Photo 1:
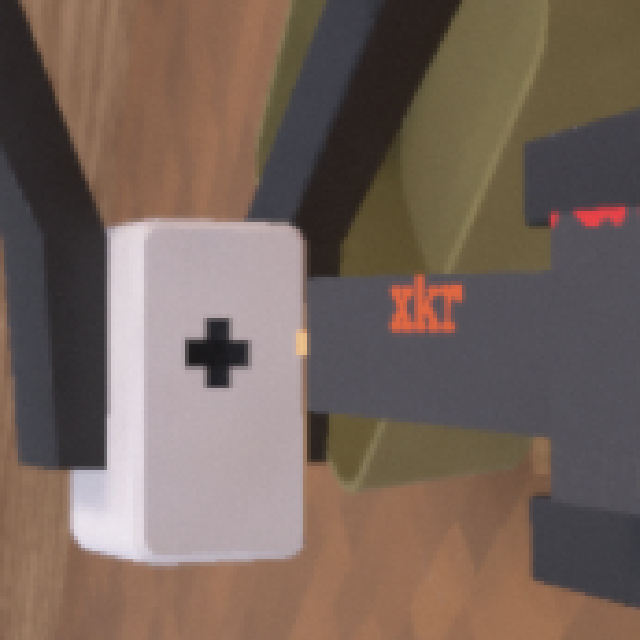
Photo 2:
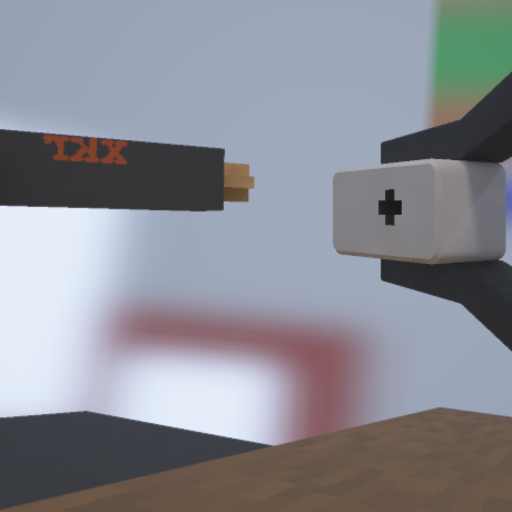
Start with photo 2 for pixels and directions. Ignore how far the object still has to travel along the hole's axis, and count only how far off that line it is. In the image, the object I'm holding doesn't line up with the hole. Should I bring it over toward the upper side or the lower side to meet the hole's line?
lower

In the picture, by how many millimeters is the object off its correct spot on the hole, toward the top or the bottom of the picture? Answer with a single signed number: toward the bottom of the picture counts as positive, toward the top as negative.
-4 mm

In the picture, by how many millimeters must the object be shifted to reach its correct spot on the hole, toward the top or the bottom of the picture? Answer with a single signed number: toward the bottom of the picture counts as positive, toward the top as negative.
+4 mm

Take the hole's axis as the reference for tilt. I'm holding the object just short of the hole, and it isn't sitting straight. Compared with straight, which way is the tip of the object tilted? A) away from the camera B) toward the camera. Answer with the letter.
B

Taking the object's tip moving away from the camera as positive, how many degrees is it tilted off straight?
-2°
